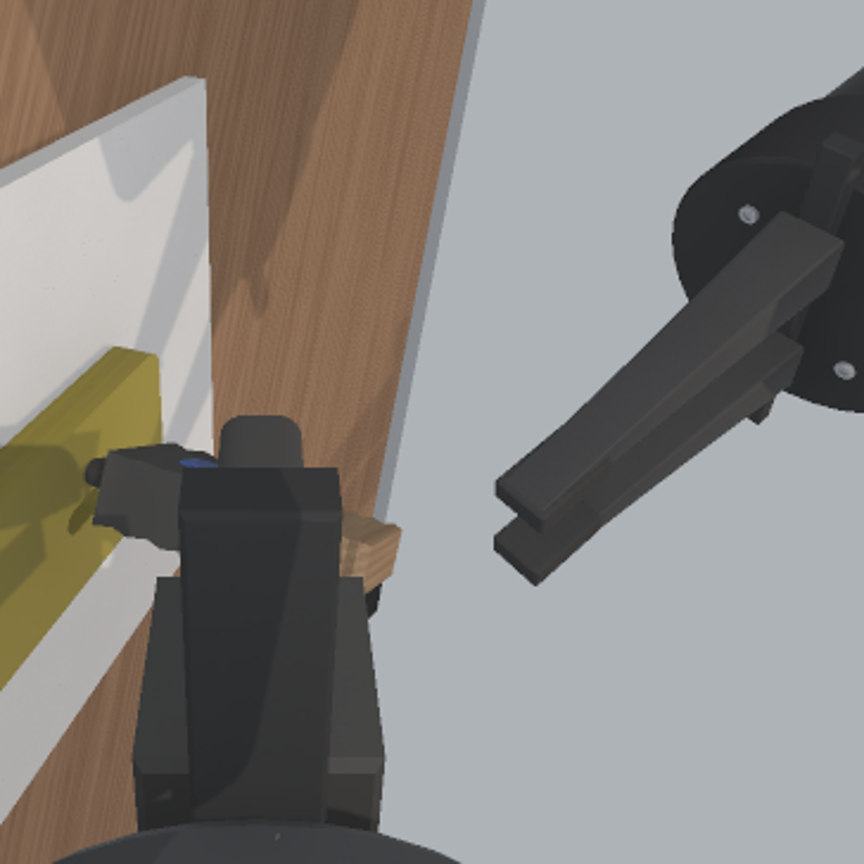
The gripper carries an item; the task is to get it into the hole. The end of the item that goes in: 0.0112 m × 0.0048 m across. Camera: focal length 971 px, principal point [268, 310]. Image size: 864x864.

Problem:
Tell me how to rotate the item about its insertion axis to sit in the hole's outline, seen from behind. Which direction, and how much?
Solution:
Counterclockwise, 29 degrees
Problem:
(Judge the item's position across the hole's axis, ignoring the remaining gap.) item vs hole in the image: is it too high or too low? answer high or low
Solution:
high
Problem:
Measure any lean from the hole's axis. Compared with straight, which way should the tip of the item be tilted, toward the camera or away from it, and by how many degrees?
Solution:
Toward the camera, 3°
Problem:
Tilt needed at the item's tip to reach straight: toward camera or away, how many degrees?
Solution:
Toward, 3°
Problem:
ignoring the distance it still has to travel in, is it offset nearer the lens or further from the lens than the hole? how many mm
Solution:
nearer the lens, 7.4 mm
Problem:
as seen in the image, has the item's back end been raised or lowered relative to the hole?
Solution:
it's been lowered.
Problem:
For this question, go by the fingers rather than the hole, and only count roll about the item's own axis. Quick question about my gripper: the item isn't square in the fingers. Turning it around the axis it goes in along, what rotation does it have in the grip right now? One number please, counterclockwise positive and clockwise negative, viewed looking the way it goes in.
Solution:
-29°
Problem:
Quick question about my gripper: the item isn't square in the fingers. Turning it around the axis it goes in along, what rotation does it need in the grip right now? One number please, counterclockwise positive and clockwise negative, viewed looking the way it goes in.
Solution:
29°
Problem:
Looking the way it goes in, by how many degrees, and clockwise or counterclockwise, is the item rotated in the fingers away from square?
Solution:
It's rotated 29° clockwise away from square.
